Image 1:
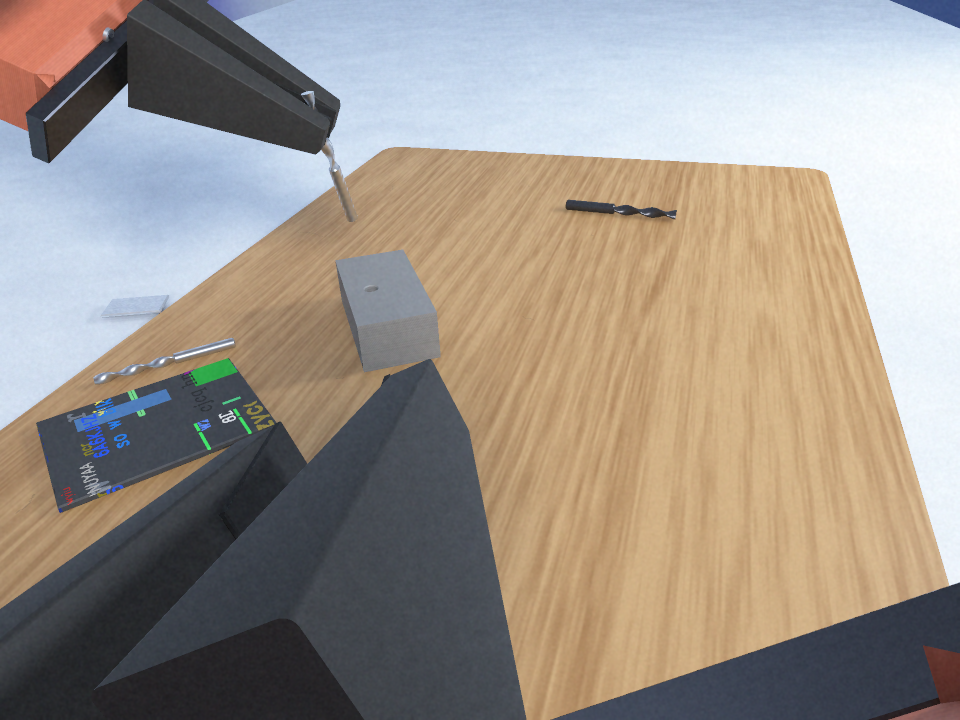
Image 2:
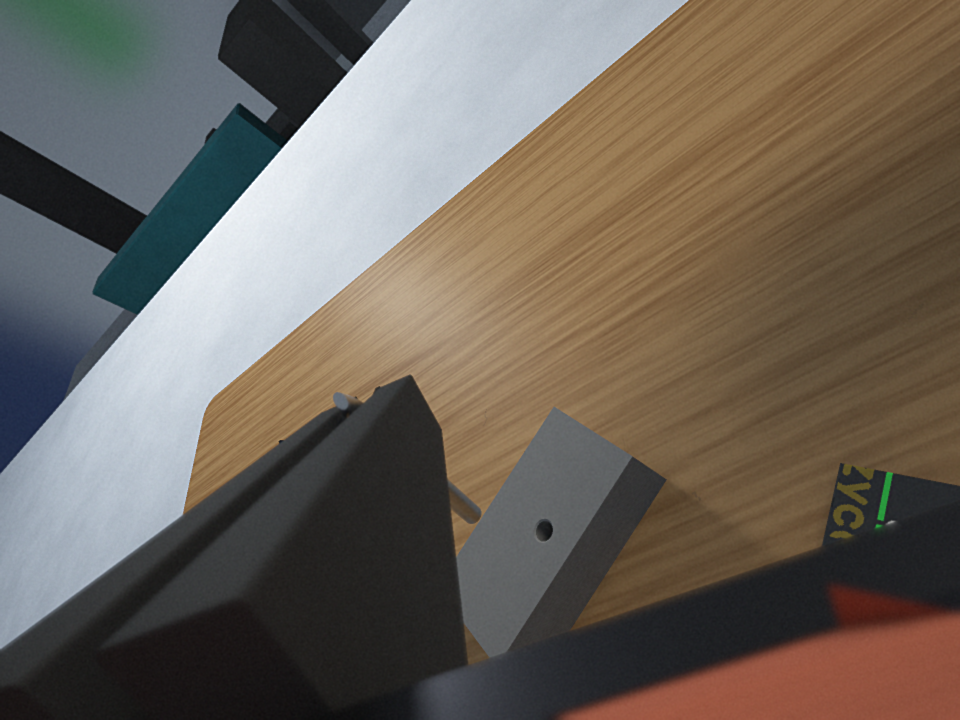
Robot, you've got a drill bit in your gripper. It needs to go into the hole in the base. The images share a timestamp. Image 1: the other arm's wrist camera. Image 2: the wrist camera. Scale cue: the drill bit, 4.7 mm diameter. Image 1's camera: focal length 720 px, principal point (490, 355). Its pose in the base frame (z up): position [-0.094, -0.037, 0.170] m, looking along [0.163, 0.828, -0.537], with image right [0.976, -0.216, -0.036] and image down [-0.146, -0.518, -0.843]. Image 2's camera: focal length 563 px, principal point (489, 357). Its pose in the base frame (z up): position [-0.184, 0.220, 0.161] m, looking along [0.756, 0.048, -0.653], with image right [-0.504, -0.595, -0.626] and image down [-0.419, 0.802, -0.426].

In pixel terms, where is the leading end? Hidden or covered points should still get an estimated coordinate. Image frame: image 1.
(352, 219)

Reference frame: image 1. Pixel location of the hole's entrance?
(371, 288)

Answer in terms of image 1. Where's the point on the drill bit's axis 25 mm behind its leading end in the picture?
(335, 170)

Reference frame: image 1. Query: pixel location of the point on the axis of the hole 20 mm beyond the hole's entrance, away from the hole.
(365, 247)

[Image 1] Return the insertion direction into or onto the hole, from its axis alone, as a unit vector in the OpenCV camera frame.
[0.04, 0.84, 0.54]

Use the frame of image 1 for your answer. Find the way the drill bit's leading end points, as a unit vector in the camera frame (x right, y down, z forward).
[0.14, 0.65, 0.75]

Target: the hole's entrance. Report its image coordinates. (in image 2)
(543, 530)

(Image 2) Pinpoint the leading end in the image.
(473, 515)

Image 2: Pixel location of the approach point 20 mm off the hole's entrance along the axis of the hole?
(501, 513)

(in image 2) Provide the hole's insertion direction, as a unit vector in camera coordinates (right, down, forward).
[0.63, 0.43, 0.65]

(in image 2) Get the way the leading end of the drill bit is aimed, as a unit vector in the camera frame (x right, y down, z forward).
[0.36, 0.54, 0.76]

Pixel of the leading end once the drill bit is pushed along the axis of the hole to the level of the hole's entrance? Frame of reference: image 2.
(547, 543)

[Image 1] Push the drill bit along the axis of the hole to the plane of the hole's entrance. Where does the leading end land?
(362, 287)

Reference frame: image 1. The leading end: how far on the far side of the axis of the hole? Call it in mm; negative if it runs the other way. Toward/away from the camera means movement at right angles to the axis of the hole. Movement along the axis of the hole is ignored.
1

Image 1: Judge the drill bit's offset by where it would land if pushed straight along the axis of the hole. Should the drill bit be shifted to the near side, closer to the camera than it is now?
Yes

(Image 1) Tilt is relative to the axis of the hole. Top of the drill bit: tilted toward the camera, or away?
Toward

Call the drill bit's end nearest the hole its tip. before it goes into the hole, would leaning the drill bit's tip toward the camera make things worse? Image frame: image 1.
no

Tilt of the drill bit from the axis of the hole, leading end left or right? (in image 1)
right

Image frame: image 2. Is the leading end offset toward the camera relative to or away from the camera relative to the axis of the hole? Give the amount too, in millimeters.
toward, 3 mm

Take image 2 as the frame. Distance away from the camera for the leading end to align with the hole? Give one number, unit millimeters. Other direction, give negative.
3

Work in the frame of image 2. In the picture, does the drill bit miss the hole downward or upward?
It misses downward in the picture.
